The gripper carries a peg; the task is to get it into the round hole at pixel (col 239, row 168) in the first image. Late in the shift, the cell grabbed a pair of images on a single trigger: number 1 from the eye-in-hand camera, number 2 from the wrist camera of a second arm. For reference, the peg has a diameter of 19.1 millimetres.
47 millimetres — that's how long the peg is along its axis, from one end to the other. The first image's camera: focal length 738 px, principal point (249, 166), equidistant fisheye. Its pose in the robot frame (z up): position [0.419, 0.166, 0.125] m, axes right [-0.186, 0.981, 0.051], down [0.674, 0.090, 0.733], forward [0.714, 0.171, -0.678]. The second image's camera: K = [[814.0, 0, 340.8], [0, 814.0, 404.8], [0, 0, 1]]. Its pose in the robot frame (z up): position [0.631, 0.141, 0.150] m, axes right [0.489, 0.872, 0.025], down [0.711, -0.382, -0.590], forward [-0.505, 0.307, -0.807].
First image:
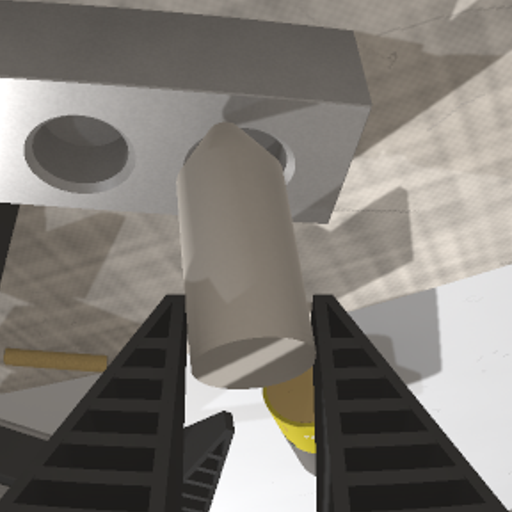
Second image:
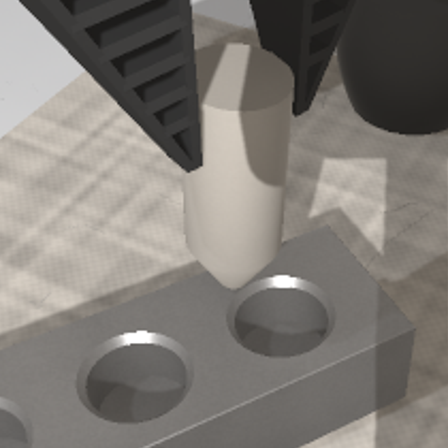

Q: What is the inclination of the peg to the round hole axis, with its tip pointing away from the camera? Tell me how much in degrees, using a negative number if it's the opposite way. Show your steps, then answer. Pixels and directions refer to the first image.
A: Tip at (224, 132)
30 mm back along its center line: (241, 270)
If it were straight, that would be at (229, 264)
The difference has a component of 7.0 px further from the camera
At about 3.55 px/mm, that's 7.0 / 3.55 = 2.0 mm
Its back end leans asin(2.0 / 30) = 4° that way, so its tip points nearer to the camera
So: -4
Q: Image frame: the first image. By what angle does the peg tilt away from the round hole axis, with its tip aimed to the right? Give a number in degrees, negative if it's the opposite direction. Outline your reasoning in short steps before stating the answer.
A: Tip at (224, 132)
30 mm back along its center line: (241, 270)
If it were straight, that would be at (229, 264)
The difference has a component of 11.9 px to the right
At about 6.2 px/mm, that's 11.9 / 6.2 = 1.9 mm
Its back end leans asin(1.9 / 30) = 4° that way, so its tip points to the left
So: -4
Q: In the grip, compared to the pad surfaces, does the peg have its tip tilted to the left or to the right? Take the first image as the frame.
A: left
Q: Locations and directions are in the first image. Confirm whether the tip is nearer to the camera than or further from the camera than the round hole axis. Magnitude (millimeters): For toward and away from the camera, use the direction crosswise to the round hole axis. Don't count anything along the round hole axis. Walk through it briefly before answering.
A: The first image: tip at (224, 132), round hole at (239, 168)
The second image: tip at (233, 278), round hole at (281, 315)
Let g be the gap along the axis, d the offset away from the first image's camera, and s the offset to the right in the first image
s ≈ -2.6 mm
In the first image it looks -6.7 mm out along the axis: 0.74 g + 0.68 d + 0.01 s = -6.7
In the second image it looks 8.1 mm out along the axis: 0.68 g - 0.59 d + 0.44 s = 8.1
Solving: g = 2.6 mm, d = -12.7 mm
So: 12.7 mm nearer
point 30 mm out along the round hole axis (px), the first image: (246, 293)
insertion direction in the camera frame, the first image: [-0.05, -0.73, 0.68]
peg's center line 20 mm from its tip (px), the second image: (234, 204)
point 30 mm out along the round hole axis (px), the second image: (275, 200)
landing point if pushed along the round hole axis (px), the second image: (234, 287)
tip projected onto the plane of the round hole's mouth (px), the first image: (223, 123)
